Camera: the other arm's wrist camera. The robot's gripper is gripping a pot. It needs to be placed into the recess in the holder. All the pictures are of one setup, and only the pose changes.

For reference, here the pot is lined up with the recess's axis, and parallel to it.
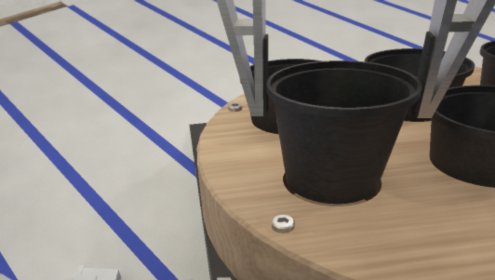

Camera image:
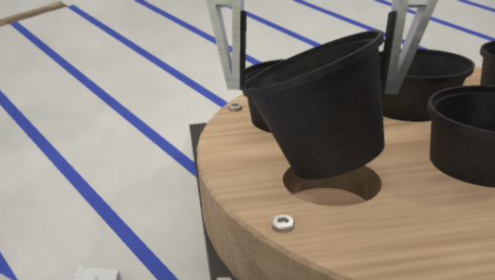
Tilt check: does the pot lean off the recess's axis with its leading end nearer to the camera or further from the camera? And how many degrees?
4 degrees nearer
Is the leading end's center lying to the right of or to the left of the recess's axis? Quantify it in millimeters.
1.2 mm right
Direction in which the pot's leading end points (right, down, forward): [0.38, 0.83, 0.41]
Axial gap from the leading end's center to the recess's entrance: 6.3 mm
